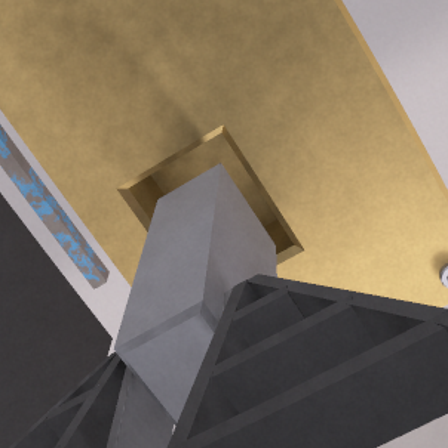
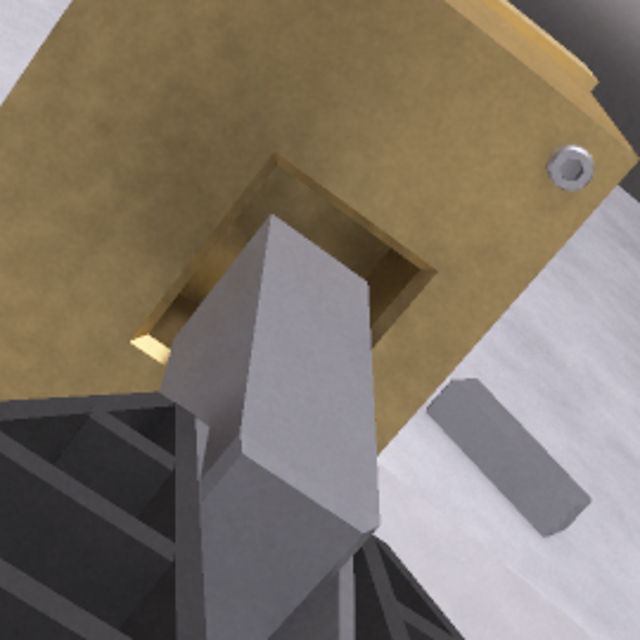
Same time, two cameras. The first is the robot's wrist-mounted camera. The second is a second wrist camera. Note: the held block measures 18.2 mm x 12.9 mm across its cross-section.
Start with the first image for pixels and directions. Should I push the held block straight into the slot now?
Yes. It's lined up and straight, so push it straight in.
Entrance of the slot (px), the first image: [211, 219]
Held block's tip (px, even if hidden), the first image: [217, 220]
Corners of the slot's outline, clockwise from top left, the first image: [126, 191], [221, 134], [294, 248], [203, 297]
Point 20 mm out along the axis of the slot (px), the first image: [204, 268]
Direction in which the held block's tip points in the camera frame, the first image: [0.00, -0.49, 0.87]
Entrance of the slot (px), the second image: [281, 306]
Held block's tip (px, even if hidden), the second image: [269, 307]
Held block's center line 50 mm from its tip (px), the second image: [240, 556]
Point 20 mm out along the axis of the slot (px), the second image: [273, 383]
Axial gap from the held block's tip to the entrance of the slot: 2.5 mm
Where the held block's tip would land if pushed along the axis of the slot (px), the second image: [270, 299]
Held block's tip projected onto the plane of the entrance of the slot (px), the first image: [218, 215]
